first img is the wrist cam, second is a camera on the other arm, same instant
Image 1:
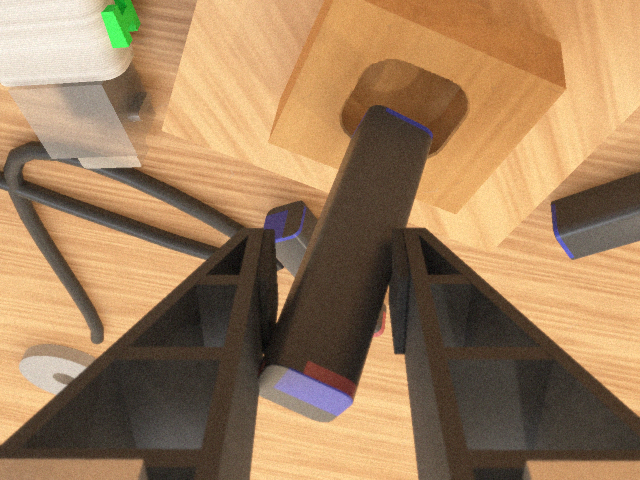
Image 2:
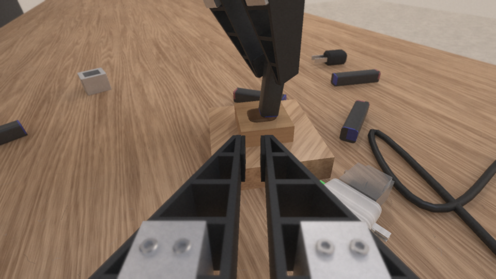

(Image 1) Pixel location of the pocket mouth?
[403, 113]

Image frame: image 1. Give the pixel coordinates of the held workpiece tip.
[391, 138]

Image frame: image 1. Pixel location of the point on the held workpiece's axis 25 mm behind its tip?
[358, 232]

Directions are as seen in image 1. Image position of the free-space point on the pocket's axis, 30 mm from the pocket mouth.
[391, 230]

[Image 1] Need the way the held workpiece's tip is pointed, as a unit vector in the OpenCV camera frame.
[0.30, -0.76, 0.58]

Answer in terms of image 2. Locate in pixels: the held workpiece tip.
[268, 111]

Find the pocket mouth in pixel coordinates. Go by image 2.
[261, 114]

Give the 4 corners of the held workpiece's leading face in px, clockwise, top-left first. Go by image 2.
[257, 107], [274, 106], [279, 117], [261, 117]

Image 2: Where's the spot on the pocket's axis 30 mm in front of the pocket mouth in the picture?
[261, 78]

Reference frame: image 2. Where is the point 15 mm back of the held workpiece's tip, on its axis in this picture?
[270, 95]

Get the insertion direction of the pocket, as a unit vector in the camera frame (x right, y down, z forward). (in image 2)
[0.03, 0.81, 0.58]

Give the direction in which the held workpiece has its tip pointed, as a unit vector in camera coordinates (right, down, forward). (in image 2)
[-0.07, 0.73, 0.68]

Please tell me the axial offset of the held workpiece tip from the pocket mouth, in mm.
1.5 mm

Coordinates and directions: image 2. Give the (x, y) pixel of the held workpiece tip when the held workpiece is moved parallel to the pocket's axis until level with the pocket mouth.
[268, 113]

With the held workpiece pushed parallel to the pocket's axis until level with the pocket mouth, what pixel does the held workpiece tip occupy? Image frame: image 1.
[391, 133]

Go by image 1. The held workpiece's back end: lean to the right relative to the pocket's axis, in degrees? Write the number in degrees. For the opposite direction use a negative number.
-9

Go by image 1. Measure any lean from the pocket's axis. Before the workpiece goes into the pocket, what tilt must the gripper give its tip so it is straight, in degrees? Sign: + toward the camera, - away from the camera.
-2°

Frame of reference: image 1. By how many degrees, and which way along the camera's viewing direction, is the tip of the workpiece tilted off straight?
2° toward the camera

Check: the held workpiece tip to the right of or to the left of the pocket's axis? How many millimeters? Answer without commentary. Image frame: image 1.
left, 1.8 mm

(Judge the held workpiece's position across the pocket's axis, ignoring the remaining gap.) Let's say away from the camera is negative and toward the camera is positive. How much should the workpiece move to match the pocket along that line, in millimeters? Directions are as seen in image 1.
+5.3 mm

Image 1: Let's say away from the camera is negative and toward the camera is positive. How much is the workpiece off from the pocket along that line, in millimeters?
-5.3 mm

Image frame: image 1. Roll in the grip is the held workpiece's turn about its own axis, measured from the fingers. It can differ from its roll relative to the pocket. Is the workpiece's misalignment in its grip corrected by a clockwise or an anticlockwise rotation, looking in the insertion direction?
Anticlockwise

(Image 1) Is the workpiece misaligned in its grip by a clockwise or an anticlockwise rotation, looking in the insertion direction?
Clockwise
